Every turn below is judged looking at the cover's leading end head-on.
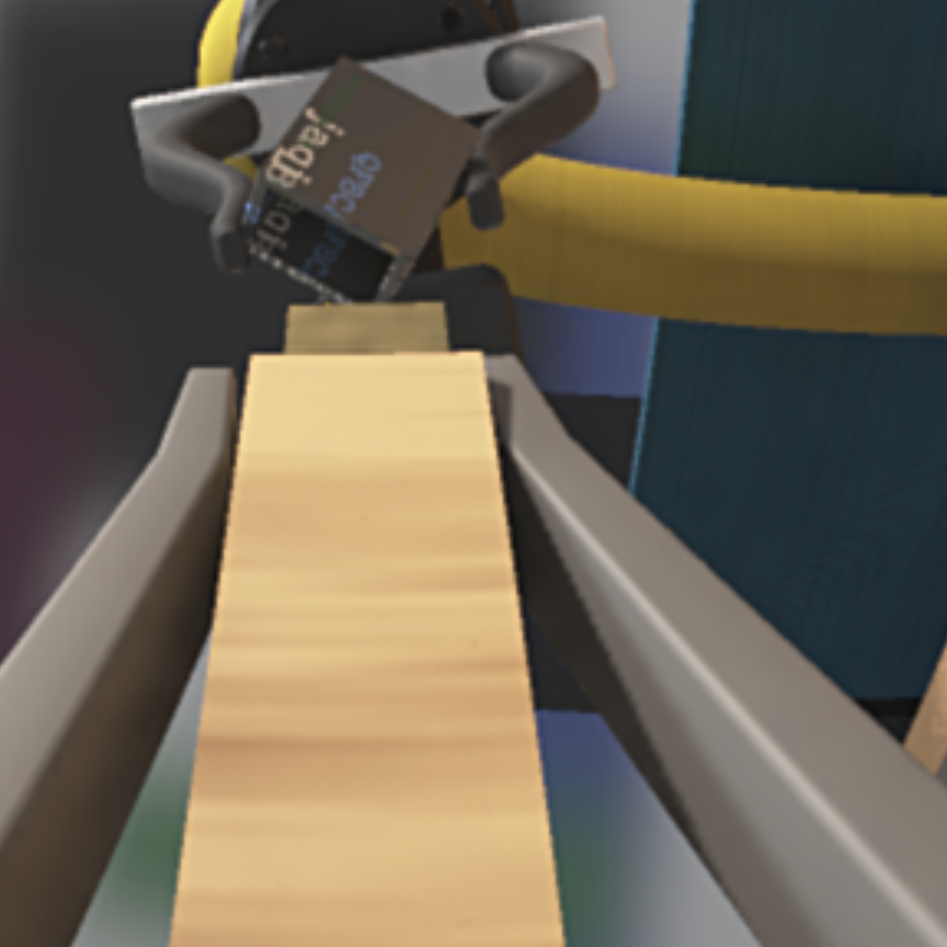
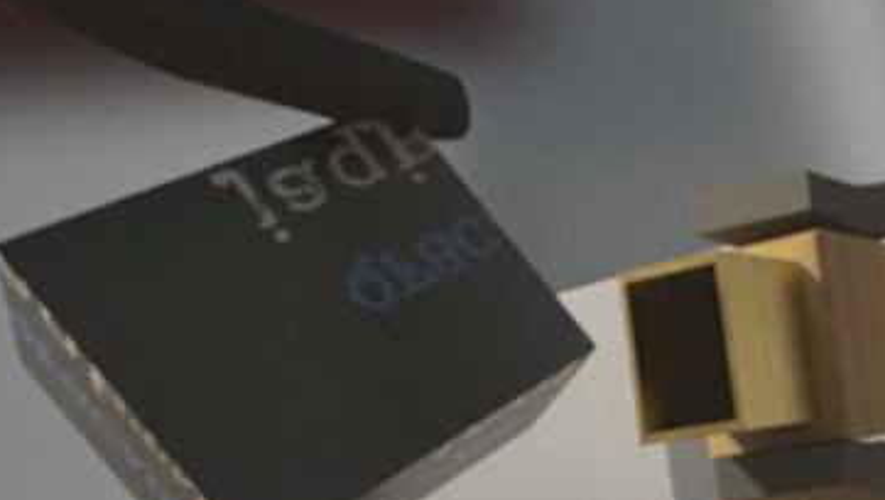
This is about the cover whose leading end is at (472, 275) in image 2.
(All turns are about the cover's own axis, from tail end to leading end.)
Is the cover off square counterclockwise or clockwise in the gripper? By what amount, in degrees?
clockwise, 26°
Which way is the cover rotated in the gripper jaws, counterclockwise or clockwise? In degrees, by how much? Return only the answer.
clockwise, 26°
